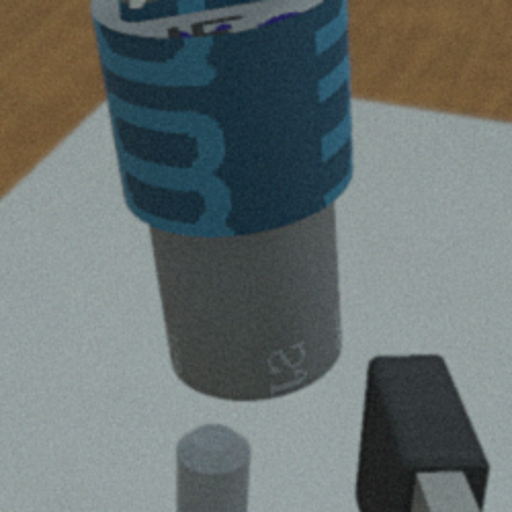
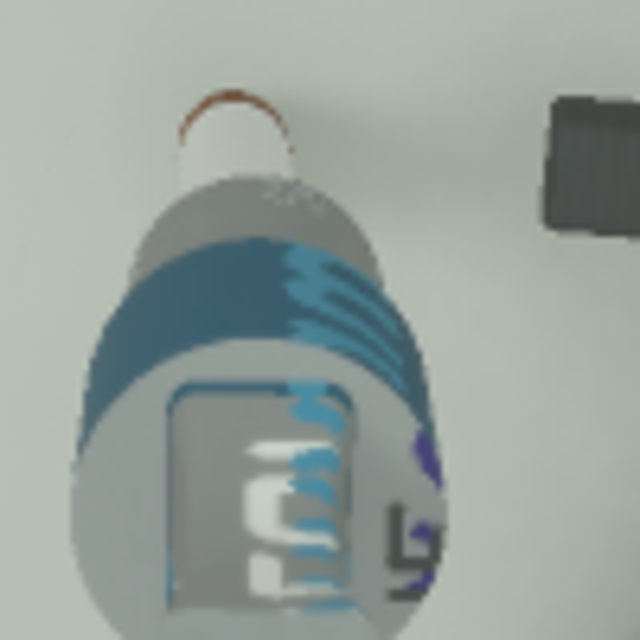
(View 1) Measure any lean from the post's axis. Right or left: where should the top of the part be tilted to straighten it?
right
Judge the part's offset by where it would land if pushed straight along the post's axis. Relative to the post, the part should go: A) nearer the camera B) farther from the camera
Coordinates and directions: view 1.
A
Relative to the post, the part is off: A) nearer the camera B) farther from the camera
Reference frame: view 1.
B
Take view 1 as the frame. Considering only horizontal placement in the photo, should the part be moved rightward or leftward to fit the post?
It should be moved leftward.
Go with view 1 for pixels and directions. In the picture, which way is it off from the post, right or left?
right
